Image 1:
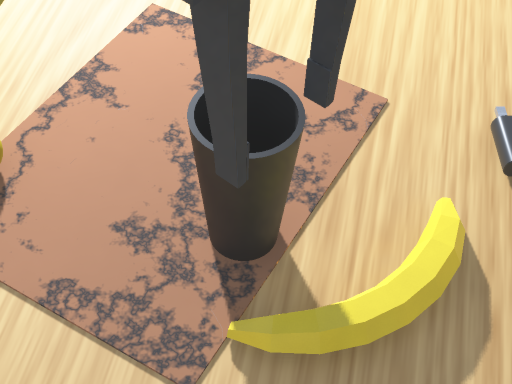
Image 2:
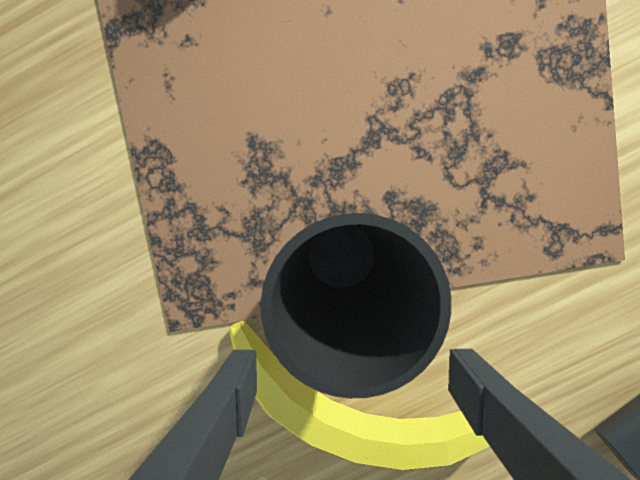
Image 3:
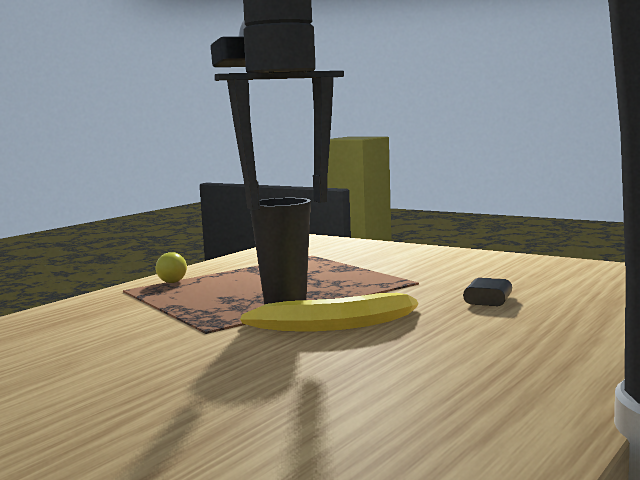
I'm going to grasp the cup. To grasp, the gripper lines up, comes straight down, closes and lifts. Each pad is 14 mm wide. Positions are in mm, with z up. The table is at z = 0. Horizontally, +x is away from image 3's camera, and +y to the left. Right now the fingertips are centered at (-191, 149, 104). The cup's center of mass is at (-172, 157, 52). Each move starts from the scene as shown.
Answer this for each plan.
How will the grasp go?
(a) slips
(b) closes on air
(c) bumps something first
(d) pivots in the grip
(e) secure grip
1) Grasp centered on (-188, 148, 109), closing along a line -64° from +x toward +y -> b
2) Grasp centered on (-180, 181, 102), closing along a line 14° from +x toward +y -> a
